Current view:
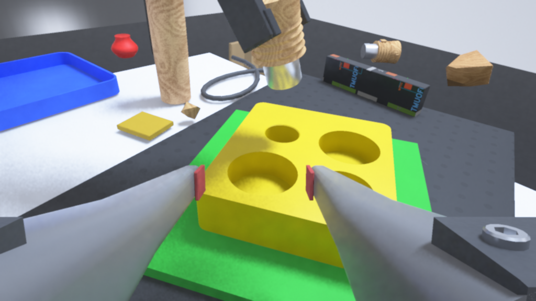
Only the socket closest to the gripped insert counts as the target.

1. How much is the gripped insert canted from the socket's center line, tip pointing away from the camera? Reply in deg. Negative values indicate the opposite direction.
8
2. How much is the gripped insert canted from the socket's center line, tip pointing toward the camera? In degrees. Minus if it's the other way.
-8
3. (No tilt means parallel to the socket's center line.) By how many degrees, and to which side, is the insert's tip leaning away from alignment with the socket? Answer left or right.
15 degrees, right
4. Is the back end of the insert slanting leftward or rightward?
It slants leftward.
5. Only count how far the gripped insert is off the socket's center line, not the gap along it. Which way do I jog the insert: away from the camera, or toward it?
away
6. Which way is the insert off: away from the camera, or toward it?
toward
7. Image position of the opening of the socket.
[282, 133]
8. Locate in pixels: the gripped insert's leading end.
[284, 80]
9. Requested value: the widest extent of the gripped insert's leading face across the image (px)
34 px
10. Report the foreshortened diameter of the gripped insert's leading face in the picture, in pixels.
16 px
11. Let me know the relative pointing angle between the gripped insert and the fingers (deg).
27 degrees
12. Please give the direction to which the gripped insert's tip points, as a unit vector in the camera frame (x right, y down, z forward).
[0.21, 0.74, 0.64]
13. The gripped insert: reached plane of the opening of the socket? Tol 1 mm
no
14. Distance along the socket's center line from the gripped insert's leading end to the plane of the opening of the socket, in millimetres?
45.7 mm
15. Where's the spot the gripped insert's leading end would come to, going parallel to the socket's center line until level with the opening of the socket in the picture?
[279, 135]
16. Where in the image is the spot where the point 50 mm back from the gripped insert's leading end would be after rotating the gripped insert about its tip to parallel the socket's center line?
[291, 4]
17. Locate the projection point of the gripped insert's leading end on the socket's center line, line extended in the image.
[287, 78]
